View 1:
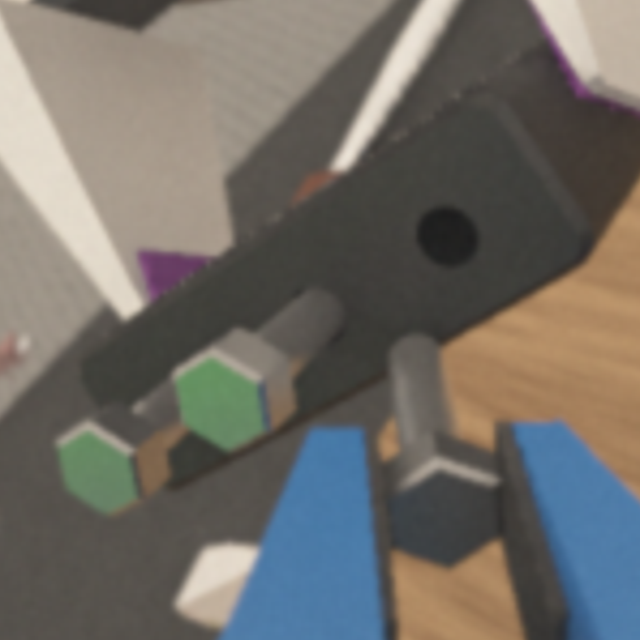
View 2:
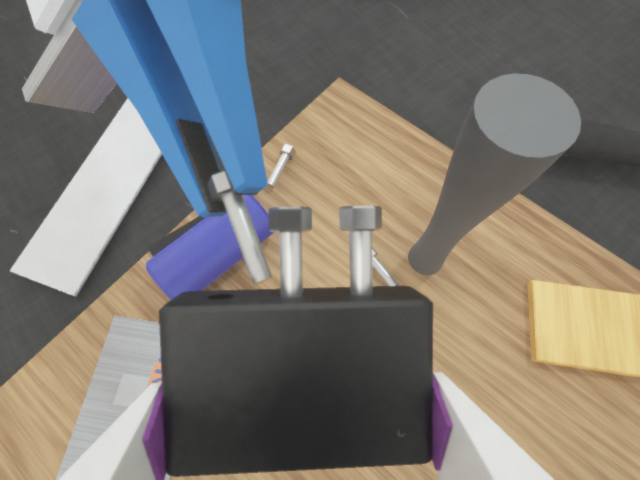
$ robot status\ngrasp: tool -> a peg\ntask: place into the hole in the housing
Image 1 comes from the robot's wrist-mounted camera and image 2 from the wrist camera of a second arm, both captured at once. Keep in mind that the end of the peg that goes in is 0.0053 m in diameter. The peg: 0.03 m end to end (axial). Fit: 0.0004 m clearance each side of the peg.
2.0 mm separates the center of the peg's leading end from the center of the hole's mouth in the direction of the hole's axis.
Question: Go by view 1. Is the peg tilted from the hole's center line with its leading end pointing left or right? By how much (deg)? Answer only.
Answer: 24 deg left
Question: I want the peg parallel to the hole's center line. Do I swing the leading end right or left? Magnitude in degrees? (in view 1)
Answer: 24 deg right
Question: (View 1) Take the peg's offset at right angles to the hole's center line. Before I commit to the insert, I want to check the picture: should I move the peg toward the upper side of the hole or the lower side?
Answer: Move it toward the upper side in the picture.
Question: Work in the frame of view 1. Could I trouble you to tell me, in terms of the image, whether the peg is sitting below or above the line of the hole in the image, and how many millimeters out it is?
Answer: Below, 12.1 mm
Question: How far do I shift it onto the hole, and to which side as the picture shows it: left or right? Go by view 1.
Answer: 2.1 mm to the right
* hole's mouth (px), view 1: [447, 237]
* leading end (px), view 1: [415, 360]
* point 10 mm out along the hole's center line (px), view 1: [410, 274]
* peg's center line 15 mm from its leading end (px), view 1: [428, 431]
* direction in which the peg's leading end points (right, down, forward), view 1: [-0.02, -0.19, 0.98]
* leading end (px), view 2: [262, 280]
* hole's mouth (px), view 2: [221, 296]
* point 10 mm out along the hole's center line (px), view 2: [219, 254]
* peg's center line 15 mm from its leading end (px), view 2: [243, 227]
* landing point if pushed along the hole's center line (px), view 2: [263, 288]
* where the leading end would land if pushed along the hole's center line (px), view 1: [423, 352]
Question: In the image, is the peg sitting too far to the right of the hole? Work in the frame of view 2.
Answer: Yes
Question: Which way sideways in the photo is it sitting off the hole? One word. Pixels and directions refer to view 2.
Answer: right
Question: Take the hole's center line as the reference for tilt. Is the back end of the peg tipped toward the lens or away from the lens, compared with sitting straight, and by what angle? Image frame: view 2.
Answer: Away from the lens, 16°
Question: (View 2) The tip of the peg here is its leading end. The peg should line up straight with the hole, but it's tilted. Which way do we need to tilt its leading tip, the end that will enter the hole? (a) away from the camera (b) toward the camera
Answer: a
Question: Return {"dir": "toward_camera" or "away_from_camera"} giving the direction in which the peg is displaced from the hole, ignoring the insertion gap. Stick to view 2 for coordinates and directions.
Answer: {"dir": "away_from_camera"}
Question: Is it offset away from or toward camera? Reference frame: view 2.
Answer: Away
